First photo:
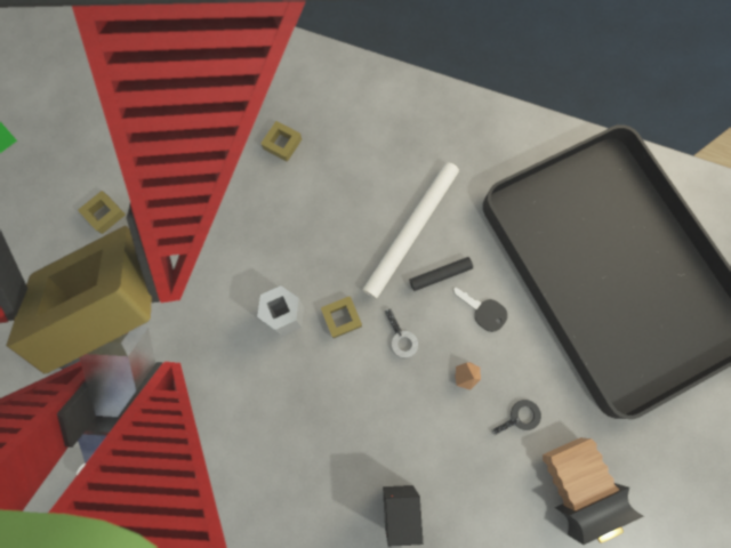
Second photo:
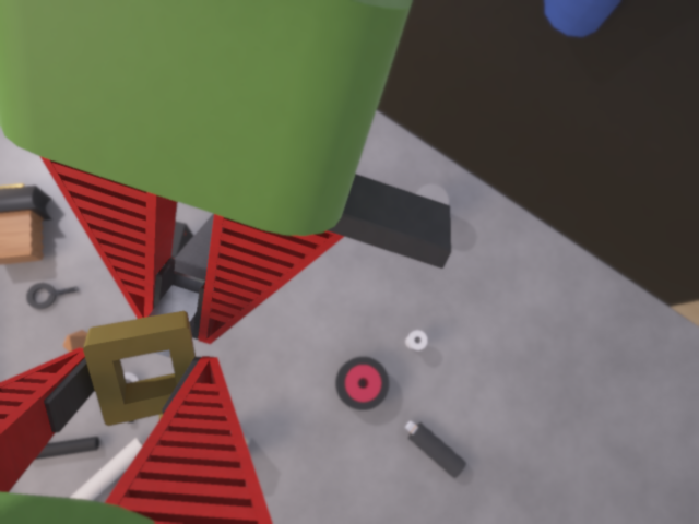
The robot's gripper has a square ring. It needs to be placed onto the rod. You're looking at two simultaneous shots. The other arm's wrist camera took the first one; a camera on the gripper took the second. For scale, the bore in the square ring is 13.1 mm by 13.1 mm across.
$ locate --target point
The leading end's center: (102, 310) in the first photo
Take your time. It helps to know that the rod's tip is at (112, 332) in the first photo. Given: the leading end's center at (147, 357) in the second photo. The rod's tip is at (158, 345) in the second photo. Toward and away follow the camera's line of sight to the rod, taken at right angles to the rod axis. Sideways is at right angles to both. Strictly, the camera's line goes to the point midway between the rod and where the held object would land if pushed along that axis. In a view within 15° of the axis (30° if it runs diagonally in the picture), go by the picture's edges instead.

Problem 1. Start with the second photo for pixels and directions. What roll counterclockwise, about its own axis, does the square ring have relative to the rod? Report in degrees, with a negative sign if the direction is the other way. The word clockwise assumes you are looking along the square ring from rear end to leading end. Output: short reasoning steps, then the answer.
Across its leading end, its midline runs from (98, 367) to (194, 348)
Matched to the rod, that would run from (97, 354) to (194, 360)
So it's rolled about 18° counterclockwise
=> 18
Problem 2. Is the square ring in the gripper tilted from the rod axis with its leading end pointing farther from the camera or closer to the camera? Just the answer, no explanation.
farther
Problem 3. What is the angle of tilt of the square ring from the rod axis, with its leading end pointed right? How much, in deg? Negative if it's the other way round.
-16
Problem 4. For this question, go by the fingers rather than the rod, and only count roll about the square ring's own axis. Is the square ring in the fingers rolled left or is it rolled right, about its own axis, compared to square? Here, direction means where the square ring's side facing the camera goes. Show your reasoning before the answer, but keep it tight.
Across its leading end, its midline runs from (98, 367) to (194, 348)
Square in the fingers, that would run from (98, 364) to (194, 350)
So it's rolled about 4° left
=> left
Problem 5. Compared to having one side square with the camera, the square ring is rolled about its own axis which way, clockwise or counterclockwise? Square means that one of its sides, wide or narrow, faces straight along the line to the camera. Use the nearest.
counterclockwise
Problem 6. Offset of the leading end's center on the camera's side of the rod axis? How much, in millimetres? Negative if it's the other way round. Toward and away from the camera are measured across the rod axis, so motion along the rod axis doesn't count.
1.5
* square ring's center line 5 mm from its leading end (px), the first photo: (86, 295)
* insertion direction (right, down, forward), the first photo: [-0.04, 0.87, 0.50]
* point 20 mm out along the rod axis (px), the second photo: (122, 396)
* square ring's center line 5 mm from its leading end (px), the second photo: (147, 367)
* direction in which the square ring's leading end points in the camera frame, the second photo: [-0.32, -0.37, 0.87]
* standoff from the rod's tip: 6.9 mm
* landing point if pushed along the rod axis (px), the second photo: (159, 341)
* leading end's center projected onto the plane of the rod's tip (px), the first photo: (109, 336)
